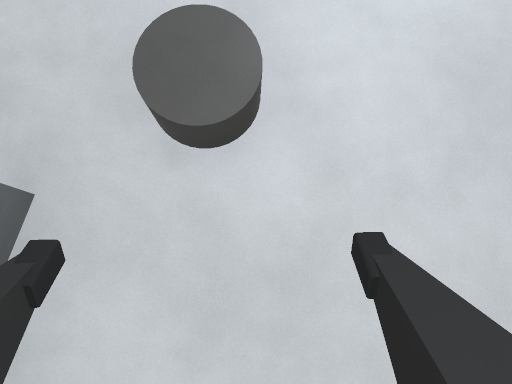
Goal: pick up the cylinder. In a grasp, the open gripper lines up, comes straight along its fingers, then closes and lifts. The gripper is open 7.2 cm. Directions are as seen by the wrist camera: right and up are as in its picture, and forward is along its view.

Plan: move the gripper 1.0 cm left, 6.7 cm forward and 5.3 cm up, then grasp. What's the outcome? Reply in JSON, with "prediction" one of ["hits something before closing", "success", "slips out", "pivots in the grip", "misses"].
{"prediction": "success"}

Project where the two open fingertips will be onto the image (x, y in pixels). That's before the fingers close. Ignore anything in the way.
(113, 96) and (291, 93)

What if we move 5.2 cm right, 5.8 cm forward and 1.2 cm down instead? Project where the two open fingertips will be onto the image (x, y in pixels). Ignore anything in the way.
(266, 259) and (453, 255)

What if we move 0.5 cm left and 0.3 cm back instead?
(35, 251) and (332, 244)
